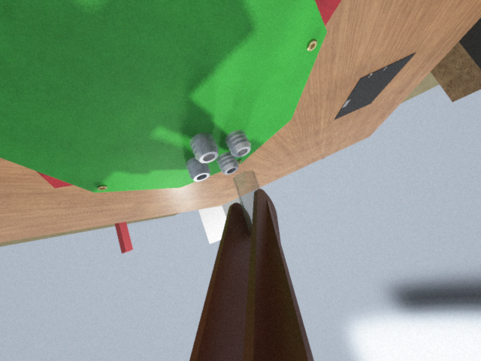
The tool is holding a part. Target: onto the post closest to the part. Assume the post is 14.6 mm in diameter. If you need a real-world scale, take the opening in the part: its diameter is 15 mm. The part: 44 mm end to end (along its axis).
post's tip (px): [231, 170]
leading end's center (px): [243, 175]
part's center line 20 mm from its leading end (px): [252, 200]
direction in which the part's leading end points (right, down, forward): [-0.31, -0.92, 0.25]
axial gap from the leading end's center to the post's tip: 0.007 m
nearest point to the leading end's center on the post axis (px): [235, 178]
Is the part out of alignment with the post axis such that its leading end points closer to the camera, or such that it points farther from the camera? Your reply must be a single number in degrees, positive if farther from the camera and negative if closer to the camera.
-3
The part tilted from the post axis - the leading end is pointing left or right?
right
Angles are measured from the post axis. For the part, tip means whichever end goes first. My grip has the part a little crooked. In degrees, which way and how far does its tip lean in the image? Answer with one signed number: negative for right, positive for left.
-7°
